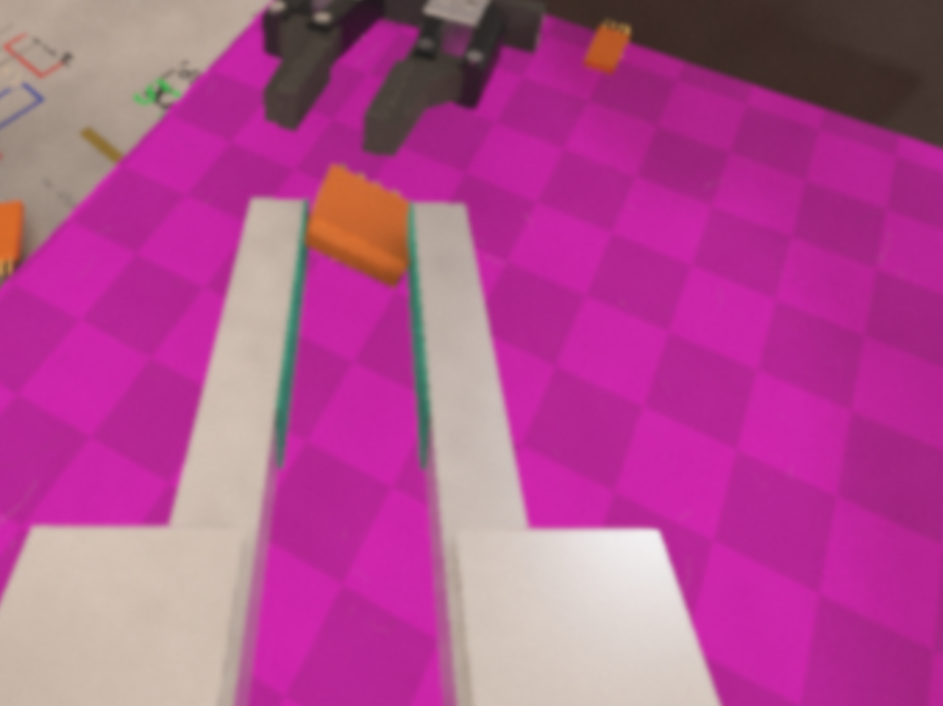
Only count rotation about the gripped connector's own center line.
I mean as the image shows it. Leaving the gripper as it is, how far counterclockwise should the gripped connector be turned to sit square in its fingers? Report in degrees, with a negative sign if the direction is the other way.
25
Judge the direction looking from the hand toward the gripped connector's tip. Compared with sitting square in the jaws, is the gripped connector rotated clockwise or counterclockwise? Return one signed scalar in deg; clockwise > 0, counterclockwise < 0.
25
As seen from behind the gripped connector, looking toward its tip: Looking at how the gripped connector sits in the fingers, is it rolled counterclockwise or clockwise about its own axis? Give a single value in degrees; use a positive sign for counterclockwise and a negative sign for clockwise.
-25
